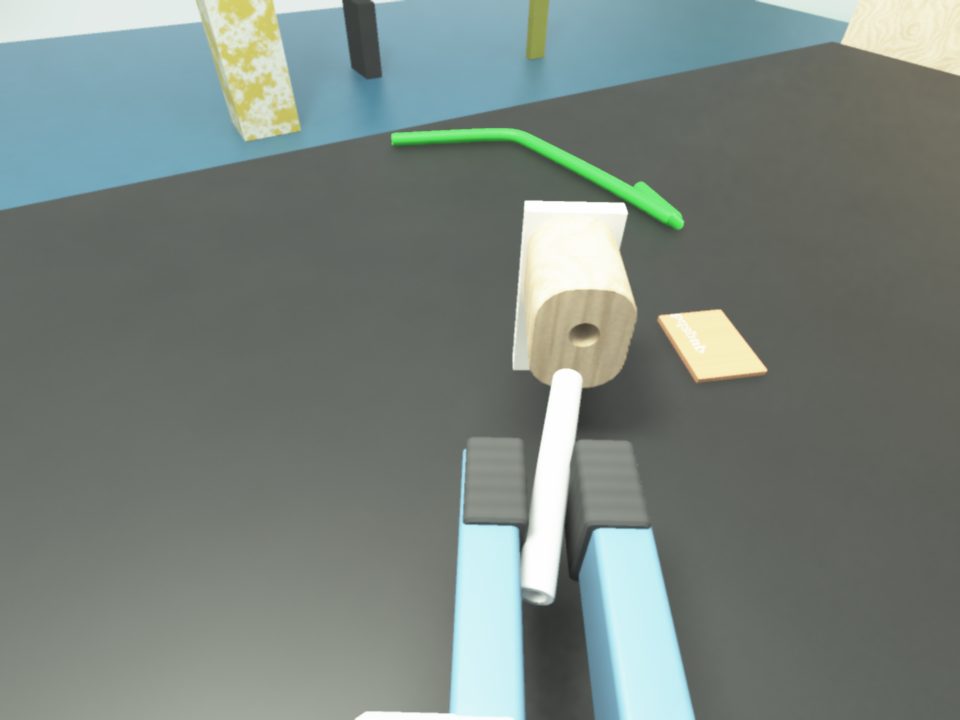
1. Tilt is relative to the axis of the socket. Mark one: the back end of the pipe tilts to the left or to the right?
left
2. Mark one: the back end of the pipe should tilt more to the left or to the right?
right
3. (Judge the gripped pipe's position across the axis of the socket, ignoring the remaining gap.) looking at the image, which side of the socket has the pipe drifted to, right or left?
left
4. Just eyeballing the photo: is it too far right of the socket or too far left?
It's too far left.
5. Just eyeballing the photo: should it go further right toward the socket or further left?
It should go further right.
